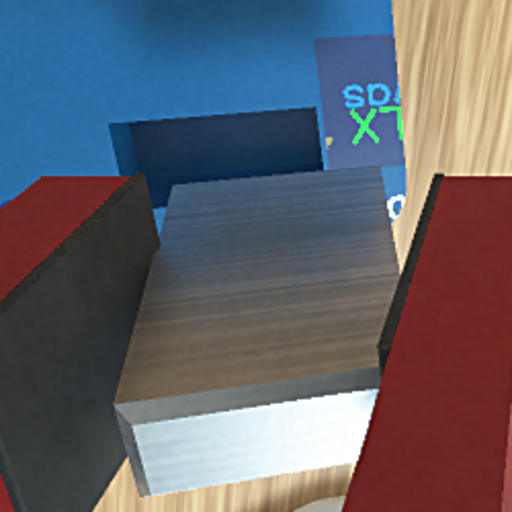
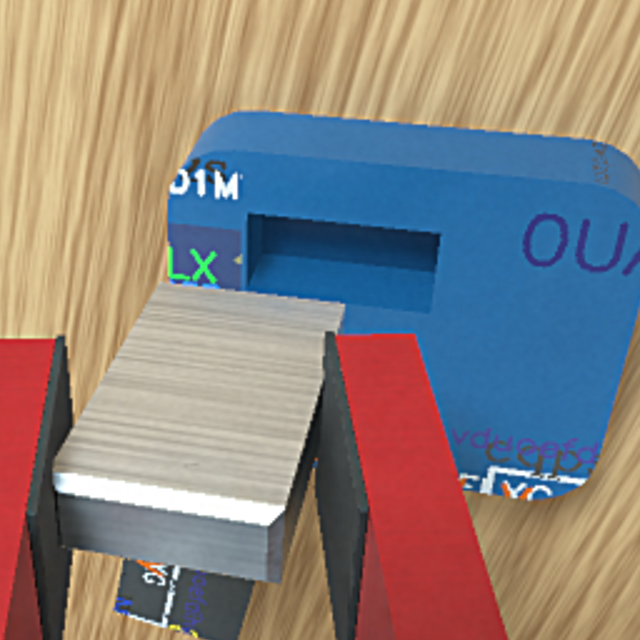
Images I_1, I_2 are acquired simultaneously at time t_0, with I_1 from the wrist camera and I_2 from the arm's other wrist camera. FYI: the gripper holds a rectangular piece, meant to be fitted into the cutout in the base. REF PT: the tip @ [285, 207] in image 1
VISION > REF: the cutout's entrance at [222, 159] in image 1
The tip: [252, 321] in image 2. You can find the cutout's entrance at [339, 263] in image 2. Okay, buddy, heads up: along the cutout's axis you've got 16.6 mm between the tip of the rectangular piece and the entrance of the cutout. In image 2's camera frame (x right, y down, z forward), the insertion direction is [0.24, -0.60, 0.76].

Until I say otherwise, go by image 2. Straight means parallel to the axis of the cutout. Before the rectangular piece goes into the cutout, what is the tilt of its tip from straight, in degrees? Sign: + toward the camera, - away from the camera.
-2°

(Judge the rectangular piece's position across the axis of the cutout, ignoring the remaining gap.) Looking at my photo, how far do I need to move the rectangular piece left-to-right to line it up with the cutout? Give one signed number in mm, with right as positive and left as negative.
+7.8 mm

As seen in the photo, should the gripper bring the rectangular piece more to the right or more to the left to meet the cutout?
It should bring it more to the right.

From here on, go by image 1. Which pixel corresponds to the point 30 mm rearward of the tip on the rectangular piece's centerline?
[280, 363]

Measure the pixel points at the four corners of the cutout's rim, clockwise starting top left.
[107, 123], [316, 106], [326, 191], [127, 211]

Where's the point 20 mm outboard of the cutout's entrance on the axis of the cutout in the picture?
[207, 225]

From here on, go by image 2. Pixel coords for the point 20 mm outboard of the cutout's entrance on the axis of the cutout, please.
[313, 348]

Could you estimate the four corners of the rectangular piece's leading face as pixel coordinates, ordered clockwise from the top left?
[172, 287], [335, 306], [331, 356], [173, 336]

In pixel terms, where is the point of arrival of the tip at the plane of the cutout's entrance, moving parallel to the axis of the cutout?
[278, 254]

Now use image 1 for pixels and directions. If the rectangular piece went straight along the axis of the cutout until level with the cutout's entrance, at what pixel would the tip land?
[287, 155]
